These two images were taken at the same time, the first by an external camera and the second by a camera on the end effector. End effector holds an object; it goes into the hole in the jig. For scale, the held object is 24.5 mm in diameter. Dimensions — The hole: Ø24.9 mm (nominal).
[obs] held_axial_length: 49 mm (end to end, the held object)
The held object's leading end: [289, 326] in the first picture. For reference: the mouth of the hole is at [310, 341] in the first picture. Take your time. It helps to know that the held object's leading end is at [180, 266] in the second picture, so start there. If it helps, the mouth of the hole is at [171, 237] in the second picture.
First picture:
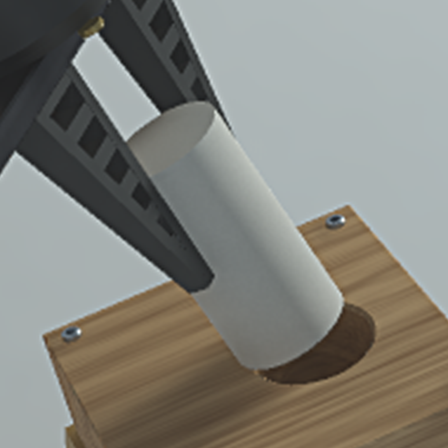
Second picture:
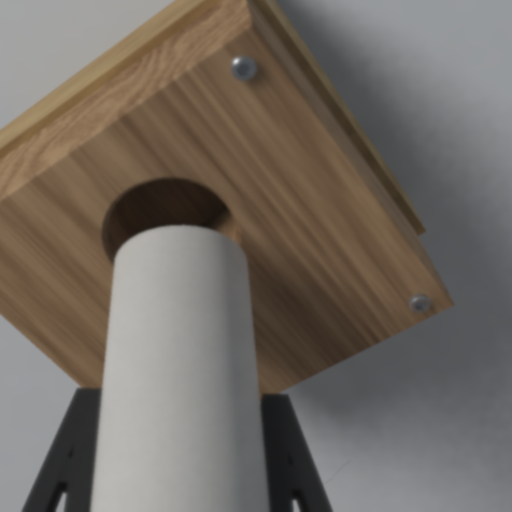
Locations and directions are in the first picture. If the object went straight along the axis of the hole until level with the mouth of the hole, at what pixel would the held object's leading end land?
[296, 348]
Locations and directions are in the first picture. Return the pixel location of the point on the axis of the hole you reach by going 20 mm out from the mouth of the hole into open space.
[287, 262]
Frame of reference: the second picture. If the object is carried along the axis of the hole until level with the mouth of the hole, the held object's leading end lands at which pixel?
[181, 248]
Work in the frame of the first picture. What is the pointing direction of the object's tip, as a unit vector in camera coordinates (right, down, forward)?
[0.54, 0.77, 0.34]
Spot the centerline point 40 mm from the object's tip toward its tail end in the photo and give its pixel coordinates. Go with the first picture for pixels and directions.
[184, 175]
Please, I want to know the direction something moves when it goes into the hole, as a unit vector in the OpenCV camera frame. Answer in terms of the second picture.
[0.02, -0.43, 0.90]
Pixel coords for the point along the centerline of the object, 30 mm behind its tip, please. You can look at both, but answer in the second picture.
[180, 436]
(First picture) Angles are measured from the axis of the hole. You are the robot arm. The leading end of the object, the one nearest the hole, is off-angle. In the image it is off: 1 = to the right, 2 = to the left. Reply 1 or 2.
1
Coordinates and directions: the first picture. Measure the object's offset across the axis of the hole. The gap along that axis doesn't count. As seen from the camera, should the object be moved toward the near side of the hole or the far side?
far
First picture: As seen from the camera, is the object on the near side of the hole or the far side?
near
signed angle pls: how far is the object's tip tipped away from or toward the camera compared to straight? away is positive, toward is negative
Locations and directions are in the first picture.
-6°
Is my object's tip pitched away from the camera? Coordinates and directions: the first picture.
No.
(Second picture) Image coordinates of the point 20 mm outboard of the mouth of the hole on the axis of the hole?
[166, 310]
